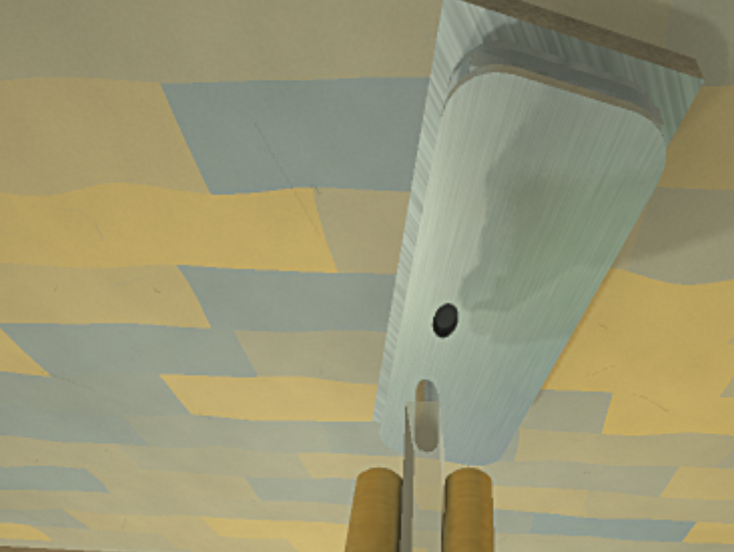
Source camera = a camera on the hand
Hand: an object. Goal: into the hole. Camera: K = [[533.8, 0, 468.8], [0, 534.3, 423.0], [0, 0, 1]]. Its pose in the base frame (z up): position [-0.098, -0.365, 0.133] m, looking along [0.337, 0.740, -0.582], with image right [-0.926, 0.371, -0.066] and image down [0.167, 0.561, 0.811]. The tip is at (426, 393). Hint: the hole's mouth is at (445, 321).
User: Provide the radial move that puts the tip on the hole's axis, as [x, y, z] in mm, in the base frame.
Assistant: [-4.3, -2.7, 0.0]
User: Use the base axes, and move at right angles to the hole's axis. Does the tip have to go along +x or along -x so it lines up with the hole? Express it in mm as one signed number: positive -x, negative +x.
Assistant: +4.3
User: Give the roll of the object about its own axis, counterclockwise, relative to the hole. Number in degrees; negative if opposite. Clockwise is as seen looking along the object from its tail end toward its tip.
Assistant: +14
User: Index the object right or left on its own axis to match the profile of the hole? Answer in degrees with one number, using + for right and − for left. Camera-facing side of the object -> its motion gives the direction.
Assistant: +14
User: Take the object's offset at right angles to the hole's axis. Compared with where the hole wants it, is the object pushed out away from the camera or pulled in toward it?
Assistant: Pushed out
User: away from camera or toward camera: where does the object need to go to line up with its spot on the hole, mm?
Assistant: toward camera, 4.5 mm
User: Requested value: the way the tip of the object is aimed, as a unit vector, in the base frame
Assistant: [0.09, -0.06, -0.99]
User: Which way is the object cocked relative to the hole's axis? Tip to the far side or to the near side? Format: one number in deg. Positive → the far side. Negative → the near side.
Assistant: 0
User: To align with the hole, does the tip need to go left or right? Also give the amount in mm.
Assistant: right, 2.3 mm
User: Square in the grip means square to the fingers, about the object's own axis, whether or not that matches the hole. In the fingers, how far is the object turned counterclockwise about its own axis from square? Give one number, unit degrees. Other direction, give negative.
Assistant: 0
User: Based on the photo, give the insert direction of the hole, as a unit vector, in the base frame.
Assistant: [0.00, 0.00, -1.00]
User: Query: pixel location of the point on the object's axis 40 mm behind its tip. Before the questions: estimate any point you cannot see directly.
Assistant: (425, 541)
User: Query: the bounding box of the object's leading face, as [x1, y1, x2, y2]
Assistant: [415, 379, 437, 406]
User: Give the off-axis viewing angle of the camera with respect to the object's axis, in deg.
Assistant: 52°
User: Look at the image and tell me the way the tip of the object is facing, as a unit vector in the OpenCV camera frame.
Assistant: [-0.04, -0.82, 0.57]
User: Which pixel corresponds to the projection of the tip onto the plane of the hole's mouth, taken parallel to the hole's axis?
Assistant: (435, 331)
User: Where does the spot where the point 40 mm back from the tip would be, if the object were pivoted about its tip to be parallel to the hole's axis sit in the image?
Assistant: (405, 539)
